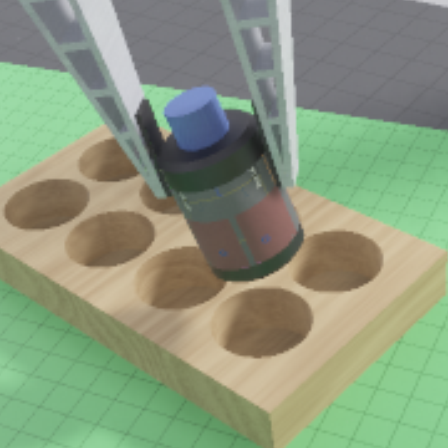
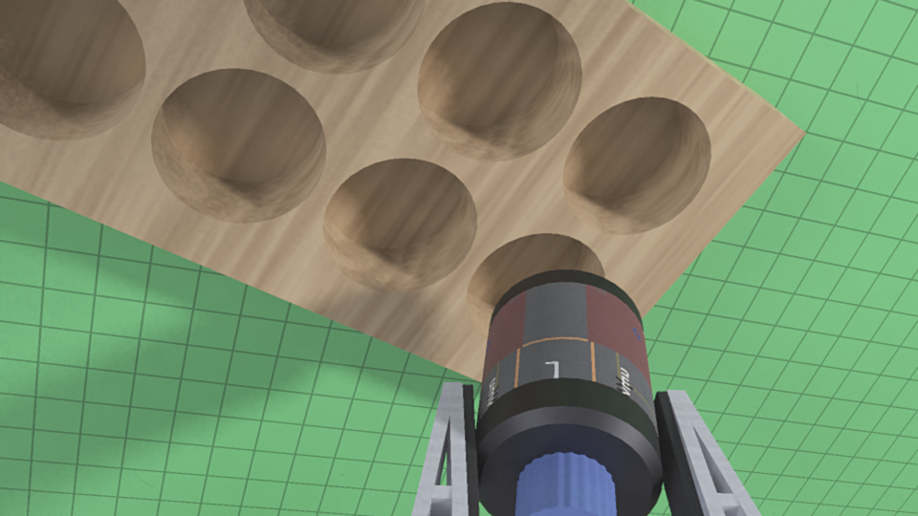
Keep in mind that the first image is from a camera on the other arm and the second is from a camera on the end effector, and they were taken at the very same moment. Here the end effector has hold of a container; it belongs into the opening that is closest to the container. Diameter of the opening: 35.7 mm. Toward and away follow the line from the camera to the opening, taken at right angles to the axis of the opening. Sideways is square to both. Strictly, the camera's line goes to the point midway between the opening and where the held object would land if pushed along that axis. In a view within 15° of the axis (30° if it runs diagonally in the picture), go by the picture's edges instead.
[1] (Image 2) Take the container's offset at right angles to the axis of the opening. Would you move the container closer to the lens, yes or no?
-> No
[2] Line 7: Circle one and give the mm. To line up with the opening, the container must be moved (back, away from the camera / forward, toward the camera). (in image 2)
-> Back, away from the camera, 6.8 mm
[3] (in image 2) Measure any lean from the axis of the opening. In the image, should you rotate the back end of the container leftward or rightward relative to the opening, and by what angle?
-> Rightward, 14°
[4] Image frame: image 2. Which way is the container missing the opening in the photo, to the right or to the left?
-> It's missing it to the right.
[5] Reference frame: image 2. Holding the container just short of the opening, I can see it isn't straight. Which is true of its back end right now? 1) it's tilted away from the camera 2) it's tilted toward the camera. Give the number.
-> 2
